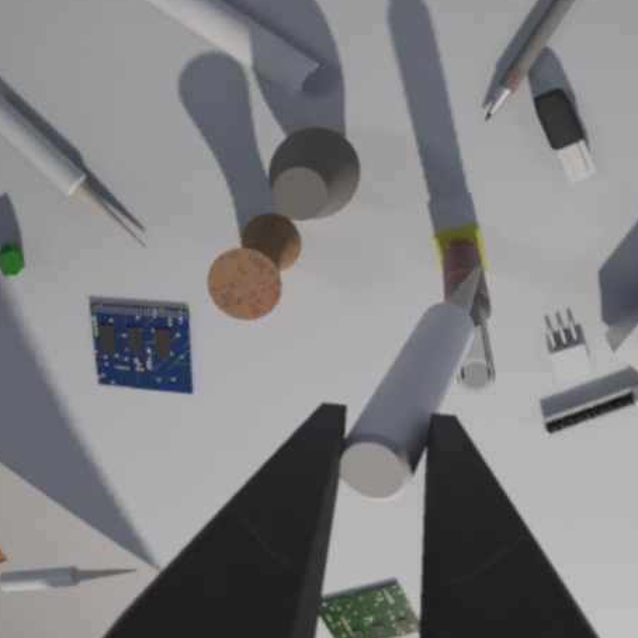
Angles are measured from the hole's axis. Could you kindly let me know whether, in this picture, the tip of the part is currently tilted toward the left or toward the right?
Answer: The tip is tilted toward the right.

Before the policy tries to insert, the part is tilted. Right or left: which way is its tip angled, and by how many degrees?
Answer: Right, 12 degrees

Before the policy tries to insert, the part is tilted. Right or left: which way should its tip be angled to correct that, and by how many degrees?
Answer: Left, 12 degrees

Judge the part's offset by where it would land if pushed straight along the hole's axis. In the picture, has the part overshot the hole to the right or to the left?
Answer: It has overshot to the right.

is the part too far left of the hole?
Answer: no

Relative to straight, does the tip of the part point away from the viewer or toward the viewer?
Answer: away

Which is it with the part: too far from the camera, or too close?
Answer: Too close to the camera, 32 mm.

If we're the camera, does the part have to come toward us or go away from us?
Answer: away from us

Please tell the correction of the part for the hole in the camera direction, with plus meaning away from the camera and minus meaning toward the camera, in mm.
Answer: +32 mm
